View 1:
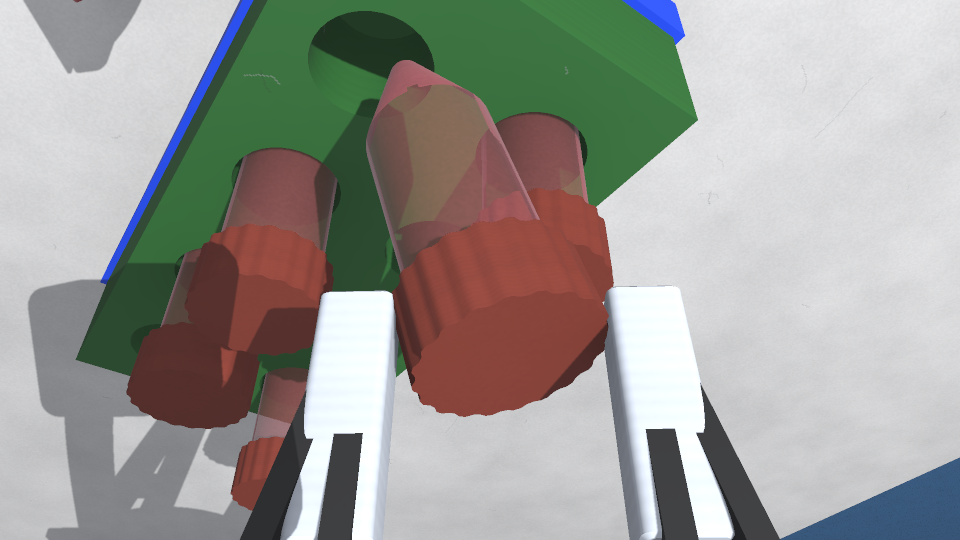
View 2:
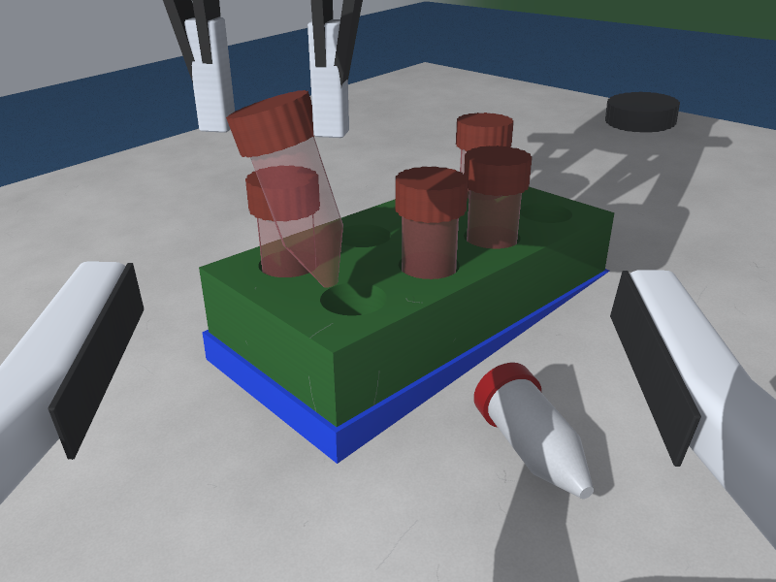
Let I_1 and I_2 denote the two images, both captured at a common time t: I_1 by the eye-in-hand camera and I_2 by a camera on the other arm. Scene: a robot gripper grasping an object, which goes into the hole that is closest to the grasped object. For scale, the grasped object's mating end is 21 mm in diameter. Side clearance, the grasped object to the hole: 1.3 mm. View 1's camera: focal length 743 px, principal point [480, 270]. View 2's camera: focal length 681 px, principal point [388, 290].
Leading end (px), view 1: [405, 72]
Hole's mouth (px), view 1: [371, 67]
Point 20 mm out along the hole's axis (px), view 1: [361, 137]
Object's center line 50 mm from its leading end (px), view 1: [484, 283]
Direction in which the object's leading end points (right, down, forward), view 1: [-0.28, -0.74, 0.62]
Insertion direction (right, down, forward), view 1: [0.00, -0.77, 0.64]
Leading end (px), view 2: [330, 283]
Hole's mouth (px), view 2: [353, 298]
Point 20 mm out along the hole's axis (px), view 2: [352, 246]
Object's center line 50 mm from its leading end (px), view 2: [281, 144]
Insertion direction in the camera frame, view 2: [0.00, 0.88, 0.48]
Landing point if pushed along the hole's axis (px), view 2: [331, 302]
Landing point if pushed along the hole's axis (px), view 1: [407, 49]
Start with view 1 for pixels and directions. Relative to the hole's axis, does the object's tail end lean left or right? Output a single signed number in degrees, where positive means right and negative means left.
15.6
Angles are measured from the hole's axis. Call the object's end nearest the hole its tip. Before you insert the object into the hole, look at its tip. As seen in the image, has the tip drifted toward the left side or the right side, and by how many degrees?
The left side, 15.6 degrees
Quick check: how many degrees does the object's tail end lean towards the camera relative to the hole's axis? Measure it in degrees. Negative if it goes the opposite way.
3.3
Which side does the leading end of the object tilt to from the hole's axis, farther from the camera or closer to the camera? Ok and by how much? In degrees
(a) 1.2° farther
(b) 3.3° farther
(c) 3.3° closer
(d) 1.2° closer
b
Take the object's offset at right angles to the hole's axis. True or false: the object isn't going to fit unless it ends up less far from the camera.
False
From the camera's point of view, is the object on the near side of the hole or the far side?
The near side.
